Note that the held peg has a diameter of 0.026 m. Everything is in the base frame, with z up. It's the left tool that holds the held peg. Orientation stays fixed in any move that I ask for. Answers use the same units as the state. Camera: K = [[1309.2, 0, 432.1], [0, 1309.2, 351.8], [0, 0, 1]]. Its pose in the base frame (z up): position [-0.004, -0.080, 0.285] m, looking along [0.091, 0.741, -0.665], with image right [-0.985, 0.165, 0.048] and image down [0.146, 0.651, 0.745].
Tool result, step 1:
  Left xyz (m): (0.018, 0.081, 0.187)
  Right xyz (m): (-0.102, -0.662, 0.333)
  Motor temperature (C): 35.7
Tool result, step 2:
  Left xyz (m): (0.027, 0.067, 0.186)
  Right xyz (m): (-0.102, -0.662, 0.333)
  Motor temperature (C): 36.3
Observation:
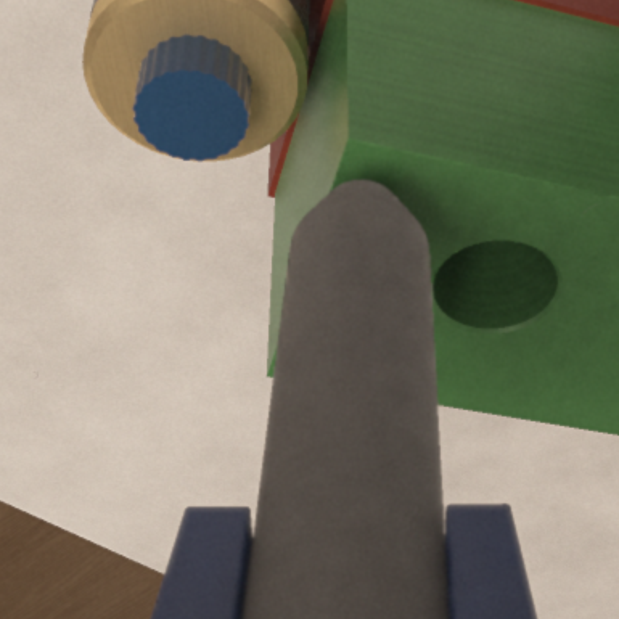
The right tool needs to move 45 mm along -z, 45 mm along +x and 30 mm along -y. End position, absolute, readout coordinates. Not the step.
(-0.057, -0.692, 0.288)
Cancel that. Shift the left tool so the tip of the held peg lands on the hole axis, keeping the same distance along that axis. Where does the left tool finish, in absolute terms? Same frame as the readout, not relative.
(0.004, 0.098, 0.186)
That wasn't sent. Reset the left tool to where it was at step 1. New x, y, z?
(0.018, 0.081, 0.187)
